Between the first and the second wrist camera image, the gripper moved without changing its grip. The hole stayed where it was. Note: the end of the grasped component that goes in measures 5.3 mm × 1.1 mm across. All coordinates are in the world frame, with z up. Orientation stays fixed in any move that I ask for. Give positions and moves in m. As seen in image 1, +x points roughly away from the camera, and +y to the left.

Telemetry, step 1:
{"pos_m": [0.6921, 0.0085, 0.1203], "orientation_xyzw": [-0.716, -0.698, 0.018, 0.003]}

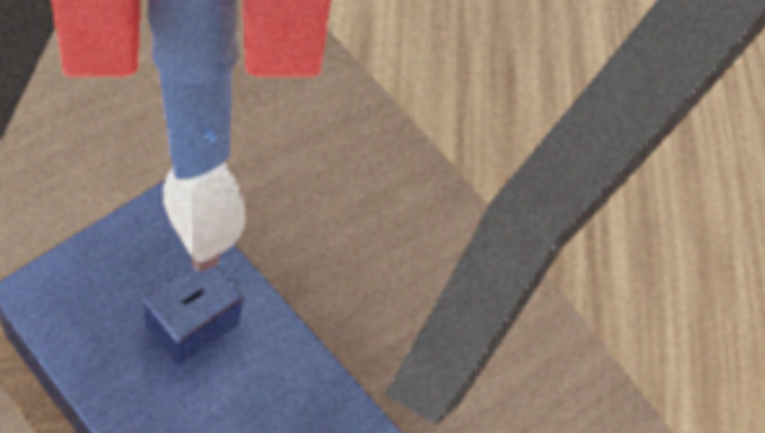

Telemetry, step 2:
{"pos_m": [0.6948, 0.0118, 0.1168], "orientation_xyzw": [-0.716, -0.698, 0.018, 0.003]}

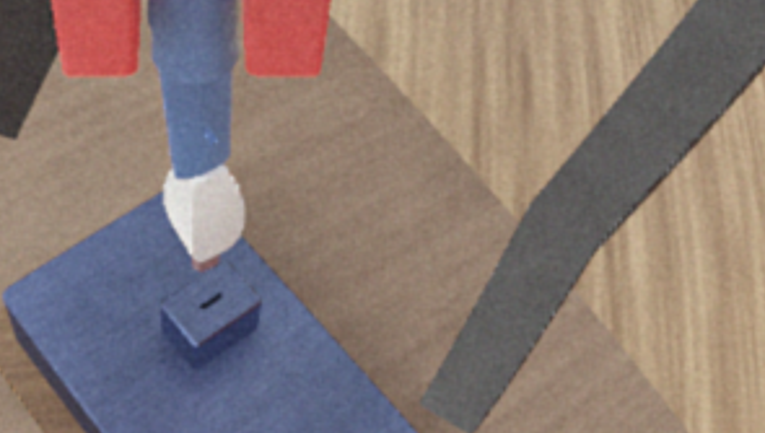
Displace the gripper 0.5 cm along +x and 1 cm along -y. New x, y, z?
[0.6998, 0.0018, 0.1168]
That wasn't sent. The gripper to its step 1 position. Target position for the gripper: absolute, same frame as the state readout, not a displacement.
[0.6921, 0.0085, 0.1203]
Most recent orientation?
[-0.716, -0.698, 0.018, 0.003]
